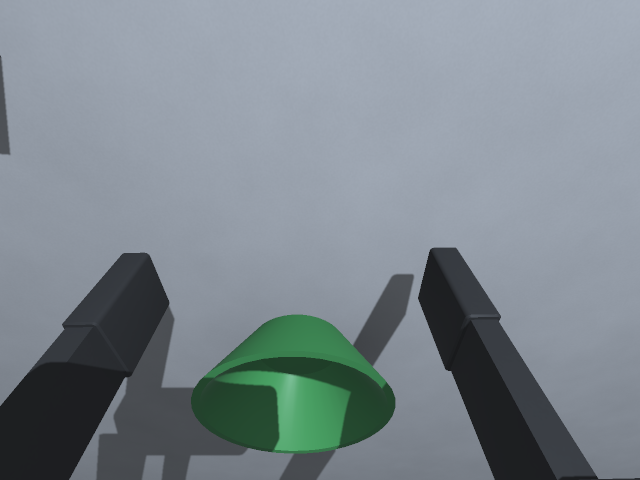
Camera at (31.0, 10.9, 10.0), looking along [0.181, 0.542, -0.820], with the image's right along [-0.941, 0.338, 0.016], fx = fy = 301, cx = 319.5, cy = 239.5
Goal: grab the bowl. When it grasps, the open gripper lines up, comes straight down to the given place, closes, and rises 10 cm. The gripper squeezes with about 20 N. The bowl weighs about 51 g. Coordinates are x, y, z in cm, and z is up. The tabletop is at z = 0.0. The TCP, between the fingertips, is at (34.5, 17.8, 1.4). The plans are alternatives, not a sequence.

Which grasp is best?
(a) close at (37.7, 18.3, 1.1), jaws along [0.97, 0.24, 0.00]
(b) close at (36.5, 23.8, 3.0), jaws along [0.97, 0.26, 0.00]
(b)
